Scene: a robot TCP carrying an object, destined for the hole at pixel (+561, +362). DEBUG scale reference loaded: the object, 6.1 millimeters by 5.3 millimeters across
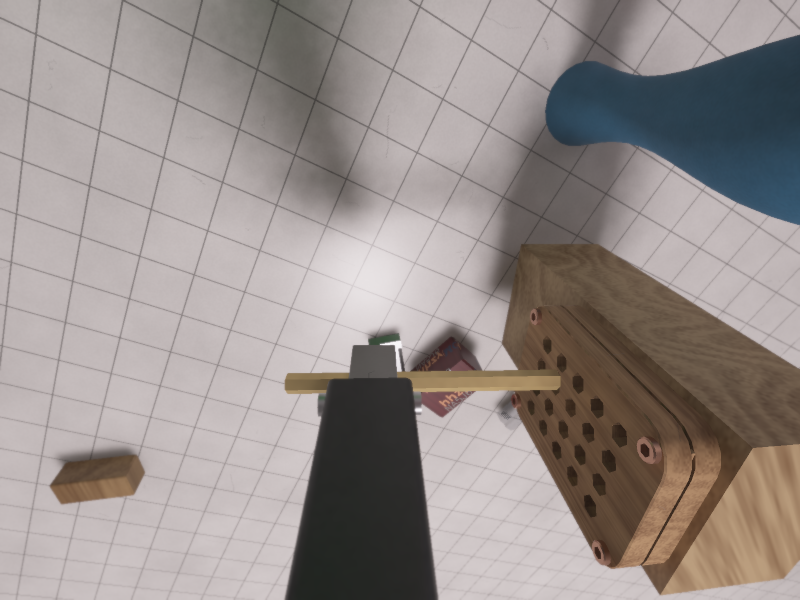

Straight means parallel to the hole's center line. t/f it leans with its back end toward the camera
false

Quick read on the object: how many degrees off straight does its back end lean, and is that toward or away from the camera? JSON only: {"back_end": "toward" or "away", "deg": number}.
{"back_end": "away", "deg": 5}

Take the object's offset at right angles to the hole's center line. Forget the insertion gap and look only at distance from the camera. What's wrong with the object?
Too close to the camera.

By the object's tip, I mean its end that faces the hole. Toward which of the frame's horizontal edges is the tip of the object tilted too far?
Toward the bottom edge

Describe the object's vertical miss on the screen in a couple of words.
Too far down

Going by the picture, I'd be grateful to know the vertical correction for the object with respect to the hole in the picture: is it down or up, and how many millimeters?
Up, 5 mm

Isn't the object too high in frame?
No
